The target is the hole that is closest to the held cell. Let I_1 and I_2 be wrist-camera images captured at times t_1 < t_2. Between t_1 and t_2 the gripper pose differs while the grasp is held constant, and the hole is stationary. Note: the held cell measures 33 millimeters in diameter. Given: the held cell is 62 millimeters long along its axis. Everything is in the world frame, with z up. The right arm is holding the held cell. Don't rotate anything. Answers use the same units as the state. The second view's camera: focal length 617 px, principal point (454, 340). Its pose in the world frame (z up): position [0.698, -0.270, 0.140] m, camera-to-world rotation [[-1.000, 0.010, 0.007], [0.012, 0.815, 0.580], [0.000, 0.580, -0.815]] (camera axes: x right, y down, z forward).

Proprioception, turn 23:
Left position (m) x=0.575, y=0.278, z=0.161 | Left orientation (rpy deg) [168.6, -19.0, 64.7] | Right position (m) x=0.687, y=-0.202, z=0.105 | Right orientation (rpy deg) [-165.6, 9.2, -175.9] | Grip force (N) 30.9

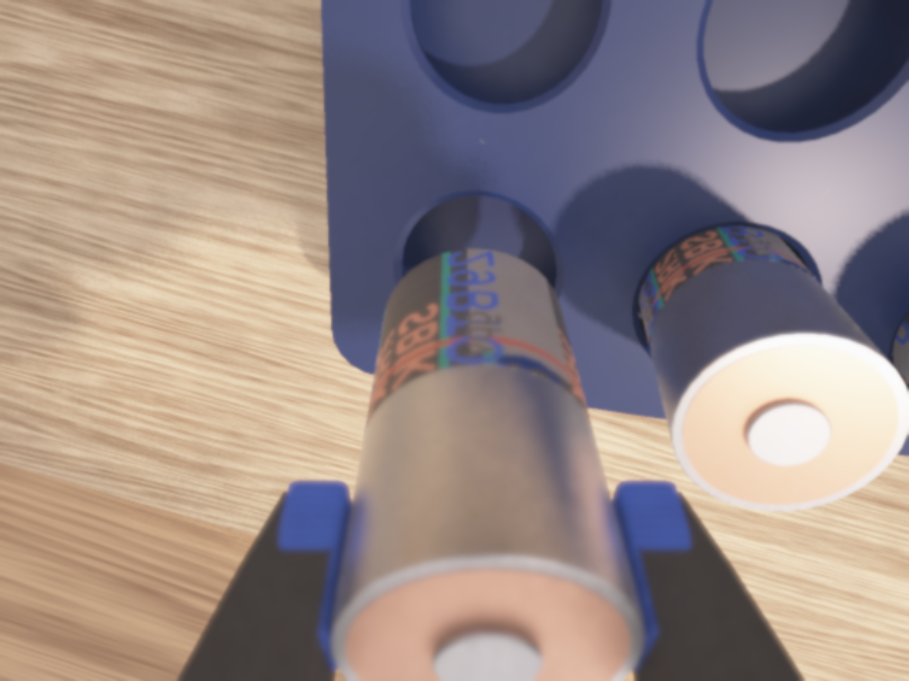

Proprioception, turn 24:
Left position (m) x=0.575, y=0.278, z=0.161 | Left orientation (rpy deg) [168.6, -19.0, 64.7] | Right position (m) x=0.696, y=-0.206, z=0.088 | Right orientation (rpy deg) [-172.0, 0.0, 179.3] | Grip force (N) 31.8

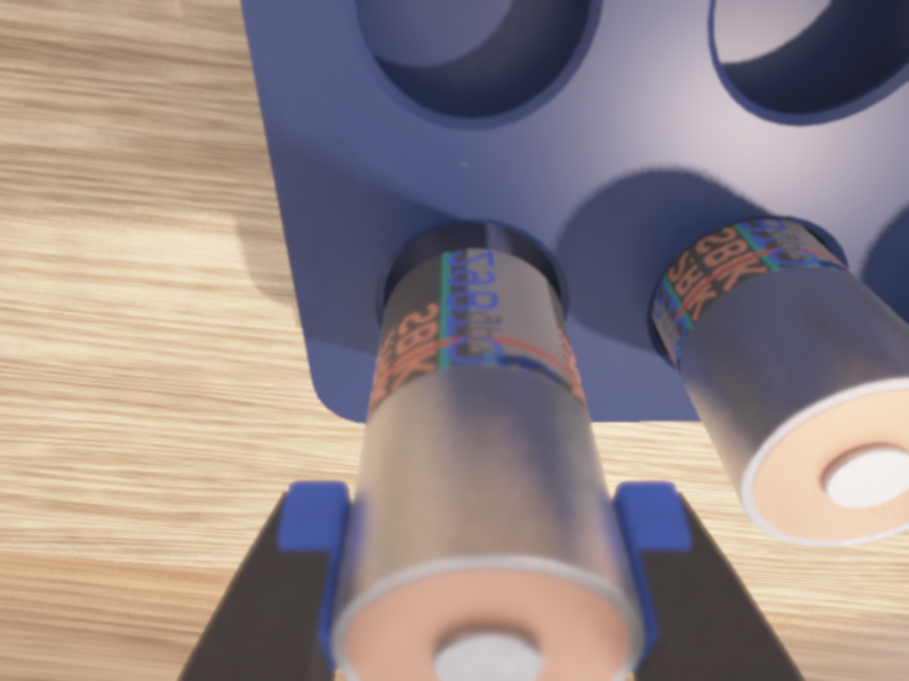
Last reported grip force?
31.8 N

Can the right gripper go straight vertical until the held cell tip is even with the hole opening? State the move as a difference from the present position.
x=0.000, y=0.000, z=-0.006

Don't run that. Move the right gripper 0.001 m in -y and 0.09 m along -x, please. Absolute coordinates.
x=0.606, y=-0.207, z=0.088
